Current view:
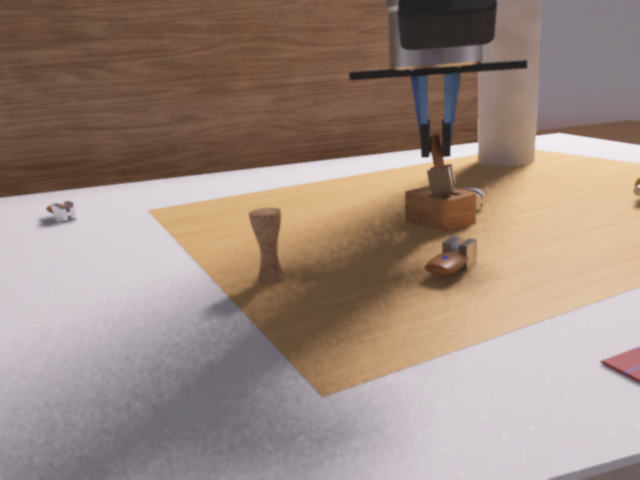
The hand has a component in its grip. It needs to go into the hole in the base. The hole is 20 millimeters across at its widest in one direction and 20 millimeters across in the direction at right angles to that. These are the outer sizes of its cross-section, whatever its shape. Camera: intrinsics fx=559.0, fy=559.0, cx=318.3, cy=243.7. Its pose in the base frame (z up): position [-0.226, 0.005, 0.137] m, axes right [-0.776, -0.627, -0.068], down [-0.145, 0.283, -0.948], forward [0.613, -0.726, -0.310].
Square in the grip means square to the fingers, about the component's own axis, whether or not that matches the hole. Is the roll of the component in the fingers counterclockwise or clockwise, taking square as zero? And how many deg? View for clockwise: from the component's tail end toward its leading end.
11 degrees clockwise
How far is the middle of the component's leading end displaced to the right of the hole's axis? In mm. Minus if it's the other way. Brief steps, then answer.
Leading end at (444, 194), hole at (445, 194)
Gap along the axis ≈ 1.2 mm
Pushed straight in, it lands at (444, 195)
Its miss has a component of 0.5 px left
Scale that way ≈ 1.25 px/mm
Offset = 0.5 / 1.25 = 0.4 mm
So: -0.4
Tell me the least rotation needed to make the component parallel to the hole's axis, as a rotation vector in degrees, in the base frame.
[4, -9, 0]
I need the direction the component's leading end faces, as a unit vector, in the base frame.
[-0.16, -0.07, -0.98]
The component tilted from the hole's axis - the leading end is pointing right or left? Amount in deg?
10 degrees right
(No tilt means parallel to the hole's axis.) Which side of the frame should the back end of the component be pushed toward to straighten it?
Right
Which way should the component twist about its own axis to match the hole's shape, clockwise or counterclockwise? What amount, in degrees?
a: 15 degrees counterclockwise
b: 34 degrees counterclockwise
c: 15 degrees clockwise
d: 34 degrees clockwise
d
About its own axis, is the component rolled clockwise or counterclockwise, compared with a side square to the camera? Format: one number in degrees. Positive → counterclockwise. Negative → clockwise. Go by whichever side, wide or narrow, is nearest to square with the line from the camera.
-13
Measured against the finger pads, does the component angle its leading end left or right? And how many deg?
10 degrees right
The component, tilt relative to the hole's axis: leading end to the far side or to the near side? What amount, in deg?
1 degree to the near side
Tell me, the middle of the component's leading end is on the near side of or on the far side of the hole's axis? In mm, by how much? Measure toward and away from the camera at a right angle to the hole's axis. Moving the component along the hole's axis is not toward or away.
Unclear from this view: somewhere between 8.0 mm to the near side and 7.0 mm to the far side. A closer look or another angle would help.
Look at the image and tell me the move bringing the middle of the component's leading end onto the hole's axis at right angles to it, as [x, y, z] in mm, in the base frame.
[1.7, -4.2, 0.0]
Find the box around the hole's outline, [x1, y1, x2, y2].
[429, 190, 460, 198]
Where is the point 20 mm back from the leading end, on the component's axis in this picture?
(440, 170)
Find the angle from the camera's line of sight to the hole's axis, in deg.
76
